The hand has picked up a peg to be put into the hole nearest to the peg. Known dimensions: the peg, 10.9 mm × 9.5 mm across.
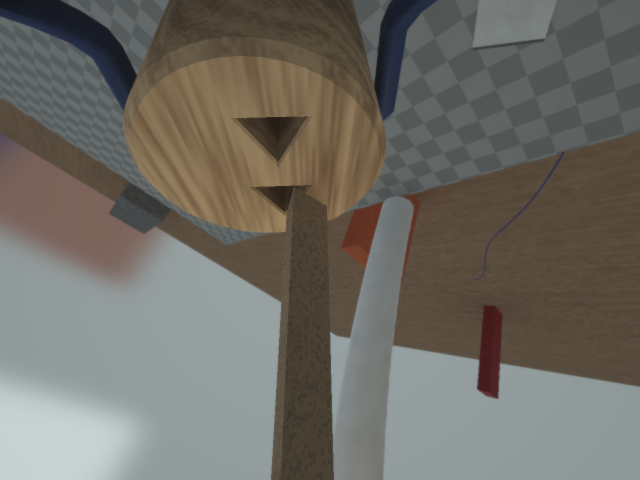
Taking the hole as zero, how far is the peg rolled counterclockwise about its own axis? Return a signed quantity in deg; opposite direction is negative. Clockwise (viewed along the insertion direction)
-43
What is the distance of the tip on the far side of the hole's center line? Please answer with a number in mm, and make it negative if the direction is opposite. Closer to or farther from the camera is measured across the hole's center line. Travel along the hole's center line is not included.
1.9
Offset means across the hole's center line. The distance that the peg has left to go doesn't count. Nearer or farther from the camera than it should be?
farther
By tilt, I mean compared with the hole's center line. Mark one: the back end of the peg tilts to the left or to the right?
left
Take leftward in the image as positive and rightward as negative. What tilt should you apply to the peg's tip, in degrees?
3°
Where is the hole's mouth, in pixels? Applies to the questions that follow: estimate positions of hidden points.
x=282, y=197
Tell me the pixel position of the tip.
x=302, y=202
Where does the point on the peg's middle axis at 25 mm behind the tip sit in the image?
x=300, y=301
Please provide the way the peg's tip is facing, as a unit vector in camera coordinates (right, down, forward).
[0.00, -0.87, 0.49]
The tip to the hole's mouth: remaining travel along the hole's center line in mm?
0.3 mm
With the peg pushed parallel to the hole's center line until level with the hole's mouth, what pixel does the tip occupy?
x=302, y=201
